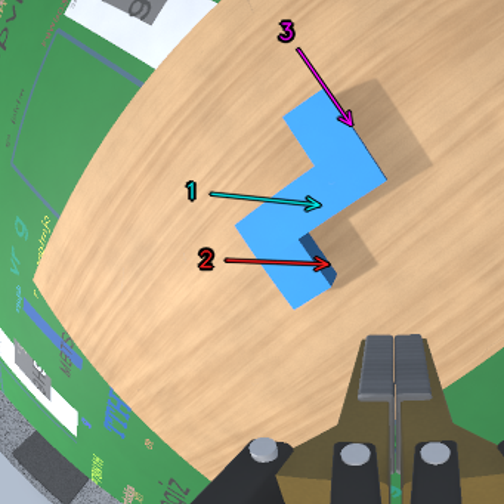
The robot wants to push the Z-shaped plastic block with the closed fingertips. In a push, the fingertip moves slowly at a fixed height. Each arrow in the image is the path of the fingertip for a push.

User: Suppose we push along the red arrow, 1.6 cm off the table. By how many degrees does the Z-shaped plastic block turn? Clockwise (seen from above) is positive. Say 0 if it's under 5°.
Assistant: -36
